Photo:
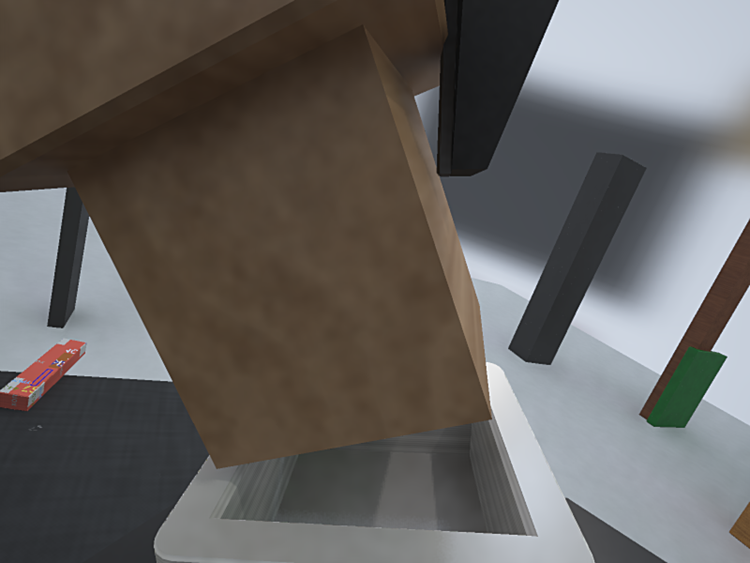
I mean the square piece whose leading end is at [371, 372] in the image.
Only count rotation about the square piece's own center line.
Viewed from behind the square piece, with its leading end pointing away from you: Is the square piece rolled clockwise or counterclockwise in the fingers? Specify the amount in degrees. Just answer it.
7 degrees clockwise
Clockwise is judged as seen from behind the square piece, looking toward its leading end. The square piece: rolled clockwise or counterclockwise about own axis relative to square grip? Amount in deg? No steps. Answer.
7 degrees clockwise
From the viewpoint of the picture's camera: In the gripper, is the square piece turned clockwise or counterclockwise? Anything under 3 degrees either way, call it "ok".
clockwise
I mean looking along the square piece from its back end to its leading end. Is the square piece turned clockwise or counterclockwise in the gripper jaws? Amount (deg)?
7 degrees clockwise
